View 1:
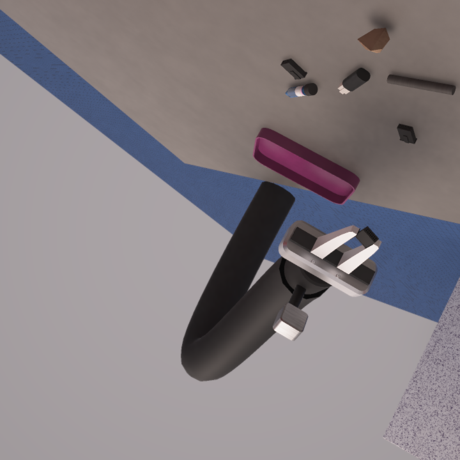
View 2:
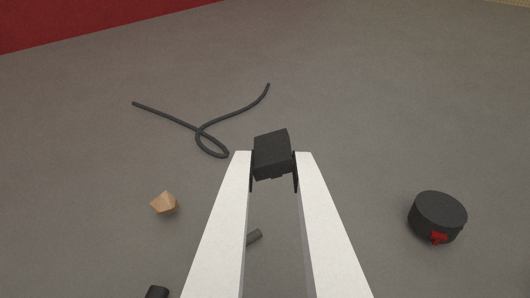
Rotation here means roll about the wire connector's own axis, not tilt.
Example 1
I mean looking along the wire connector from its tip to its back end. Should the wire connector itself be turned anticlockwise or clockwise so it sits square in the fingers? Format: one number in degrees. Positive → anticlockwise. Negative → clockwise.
20
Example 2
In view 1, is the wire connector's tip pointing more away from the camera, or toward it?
toward
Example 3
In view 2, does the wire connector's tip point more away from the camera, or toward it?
away
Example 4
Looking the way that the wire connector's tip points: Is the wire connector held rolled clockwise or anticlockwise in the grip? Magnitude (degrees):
20° anticlockwise
